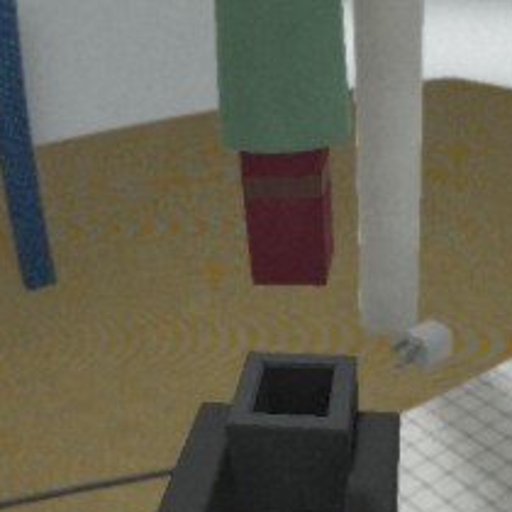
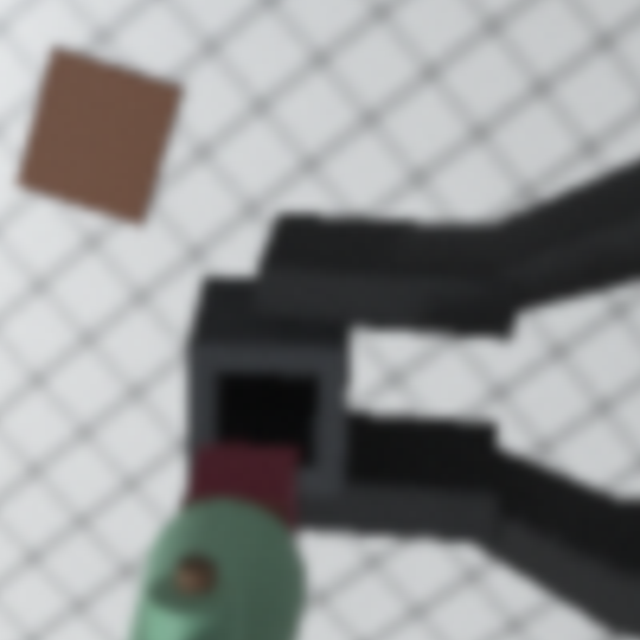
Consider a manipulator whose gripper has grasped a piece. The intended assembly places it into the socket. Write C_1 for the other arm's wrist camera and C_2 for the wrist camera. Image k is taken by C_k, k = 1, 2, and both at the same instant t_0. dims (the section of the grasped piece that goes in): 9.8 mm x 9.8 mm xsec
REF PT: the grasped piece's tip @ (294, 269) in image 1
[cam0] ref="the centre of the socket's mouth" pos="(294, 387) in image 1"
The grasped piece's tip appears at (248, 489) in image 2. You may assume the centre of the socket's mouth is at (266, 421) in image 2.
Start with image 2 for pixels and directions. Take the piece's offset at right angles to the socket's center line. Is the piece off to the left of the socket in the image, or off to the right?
It's off to the left.
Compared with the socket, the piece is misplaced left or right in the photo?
Left
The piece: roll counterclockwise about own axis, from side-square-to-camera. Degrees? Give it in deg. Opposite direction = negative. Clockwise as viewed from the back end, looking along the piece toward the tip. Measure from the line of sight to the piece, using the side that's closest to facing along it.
12
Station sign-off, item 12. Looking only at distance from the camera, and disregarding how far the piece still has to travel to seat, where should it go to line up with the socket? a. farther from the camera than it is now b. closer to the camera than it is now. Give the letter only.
a
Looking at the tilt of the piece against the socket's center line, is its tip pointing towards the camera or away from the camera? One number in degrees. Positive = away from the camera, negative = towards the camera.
-2
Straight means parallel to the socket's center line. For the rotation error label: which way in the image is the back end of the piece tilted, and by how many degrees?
Left, 3°
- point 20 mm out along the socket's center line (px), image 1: (285, 274)
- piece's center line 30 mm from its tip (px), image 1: (280, 48)
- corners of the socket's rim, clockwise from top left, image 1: (264, 363), (334, 366), (327, 414), (251, 410)
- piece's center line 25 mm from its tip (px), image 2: (218, 615)
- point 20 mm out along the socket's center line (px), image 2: (257, 499)
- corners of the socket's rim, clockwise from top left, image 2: (216, 372), (319, 375), (316, 470), (215, 466)
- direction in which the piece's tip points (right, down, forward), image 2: [0.07, -0.48, 0.87]
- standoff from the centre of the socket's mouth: 20 mm
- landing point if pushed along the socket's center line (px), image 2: (258, 411)
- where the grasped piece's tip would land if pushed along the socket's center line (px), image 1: (302, 384)
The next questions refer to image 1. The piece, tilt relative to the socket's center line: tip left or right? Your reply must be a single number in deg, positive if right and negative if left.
1
